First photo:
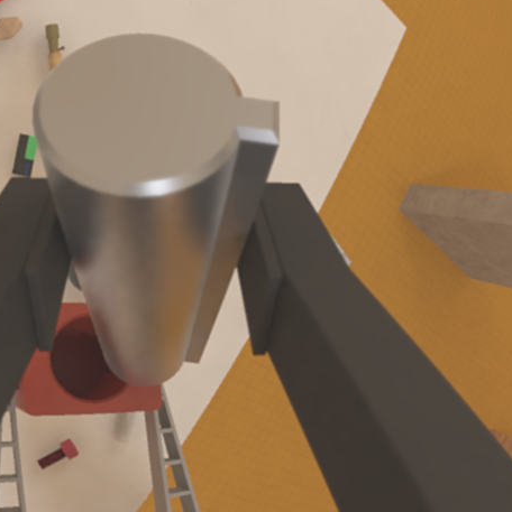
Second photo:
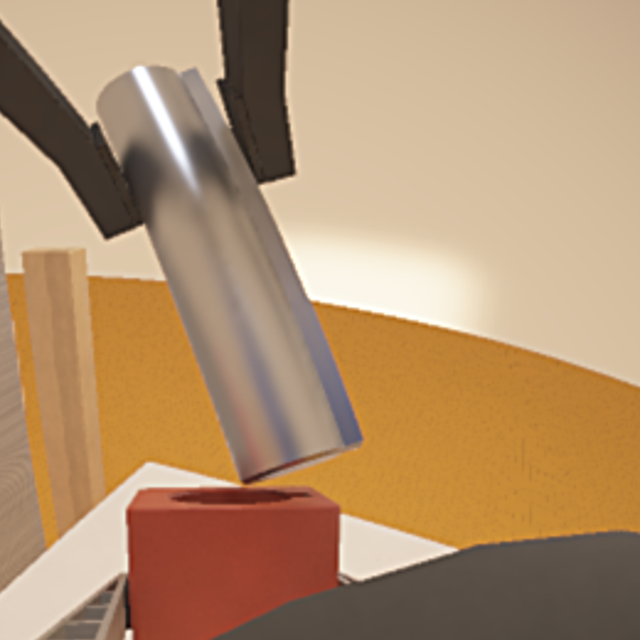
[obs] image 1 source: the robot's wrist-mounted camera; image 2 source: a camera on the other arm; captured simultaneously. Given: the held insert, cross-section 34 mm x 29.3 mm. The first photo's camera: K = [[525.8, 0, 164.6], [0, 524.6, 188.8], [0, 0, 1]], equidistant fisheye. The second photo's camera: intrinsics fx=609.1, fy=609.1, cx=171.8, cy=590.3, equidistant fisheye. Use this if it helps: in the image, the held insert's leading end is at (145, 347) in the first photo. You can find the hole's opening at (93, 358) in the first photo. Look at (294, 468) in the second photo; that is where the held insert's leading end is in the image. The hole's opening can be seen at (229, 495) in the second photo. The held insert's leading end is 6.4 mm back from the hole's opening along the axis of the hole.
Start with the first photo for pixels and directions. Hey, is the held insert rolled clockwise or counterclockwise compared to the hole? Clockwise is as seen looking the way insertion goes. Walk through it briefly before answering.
Across its tip, its midline runs from (100, 340) to (189, 352)
Matched to the hole, that would run from (100, 350) to (189, 342)
So it's rolled about 13° clockwise
Final answer: clockwise
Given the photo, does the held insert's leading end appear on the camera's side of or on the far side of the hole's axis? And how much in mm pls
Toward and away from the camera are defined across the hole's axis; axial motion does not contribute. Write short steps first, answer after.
The first photo: tip at (145, 347), hole at (93, 358)
The second photo: tip at (294, 468), hole at (229, 495)
Let g be the gap along the axis, d the offset away from the first photo's camera, and s the offset downward in the first photo
s ≈ 0.7 mm
In the first photo it looks 18.5 mm out along the axis: 0.23 g + 0.97 d - 0.01 s = 18.5
In the second photo it looks 6.9 mm out along the axis: 0.99 g + 0.04 d - 0.13 s = 6.9
Solving: g = 6.4 mm, d = 17.6 mm
Final answer: far side, 17.6 mm
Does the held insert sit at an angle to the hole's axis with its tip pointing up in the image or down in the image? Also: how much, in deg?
down, 14°
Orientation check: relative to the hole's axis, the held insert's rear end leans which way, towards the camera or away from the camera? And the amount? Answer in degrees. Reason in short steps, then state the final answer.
Tip at (145, 347)
50 mm back along its center line: (143, 299)
If it were straight, that would be at (204, 331)
The difference has a component of 45.2 px towards the camera
At about 3.5 px/mm, that's 45.2 / 3.5 = 12.9 mm
Its rear end leans asin(12.9 / 50) = 15° that way, so its tip points away from the camera
Final answer: towards, 15°
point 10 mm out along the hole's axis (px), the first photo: (99, 356)
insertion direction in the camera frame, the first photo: [-0.35, 0.36, 0.87]
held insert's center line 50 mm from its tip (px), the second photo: (230, 296)
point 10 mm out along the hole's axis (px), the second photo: (229, 456)
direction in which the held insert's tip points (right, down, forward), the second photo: [0.32, 0.94, 0.08]
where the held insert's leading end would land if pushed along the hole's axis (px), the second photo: (294, 493)
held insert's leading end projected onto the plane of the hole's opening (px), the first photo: (139, 348)
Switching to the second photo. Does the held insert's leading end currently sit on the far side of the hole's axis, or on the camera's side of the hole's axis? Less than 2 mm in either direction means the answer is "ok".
far side
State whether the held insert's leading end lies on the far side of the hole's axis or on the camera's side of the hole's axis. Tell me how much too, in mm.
far side, 5.2 mm
